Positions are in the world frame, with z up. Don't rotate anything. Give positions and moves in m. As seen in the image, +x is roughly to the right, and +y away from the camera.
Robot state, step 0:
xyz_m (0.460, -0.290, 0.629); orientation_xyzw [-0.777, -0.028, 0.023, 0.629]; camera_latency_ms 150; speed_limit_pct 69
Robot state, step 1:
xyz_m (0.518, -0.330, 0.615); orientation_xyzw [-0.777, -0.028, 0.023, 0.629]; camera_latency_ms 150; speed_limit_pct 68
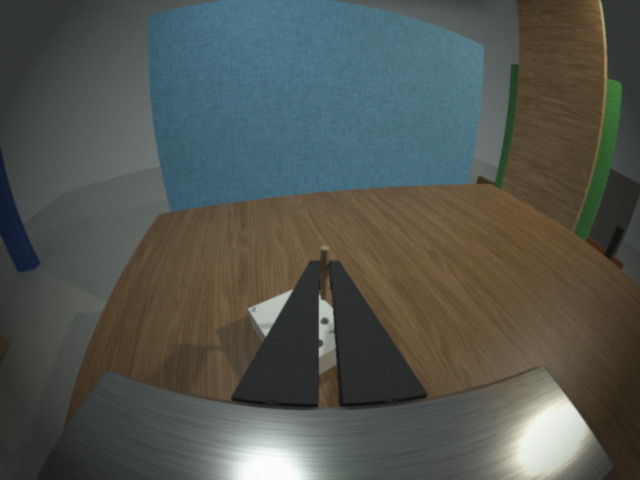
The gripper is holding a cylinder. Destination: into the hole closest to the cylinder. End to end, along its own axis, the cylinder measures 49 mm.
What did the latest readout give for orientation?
[-0.777, -0.028, 0.023, 0.629]
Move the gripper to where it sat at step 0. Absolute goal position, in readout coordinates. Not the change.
(0.460, -0.290, 0.629)
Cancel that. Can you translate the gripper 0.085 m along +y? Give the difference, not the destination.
(0.000, 0.085, 0.000)
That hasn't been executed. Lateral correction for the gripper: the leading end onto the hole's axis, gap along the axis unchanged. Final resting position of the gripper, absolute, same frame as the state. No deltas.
(0.519, -0.330, 0.615)
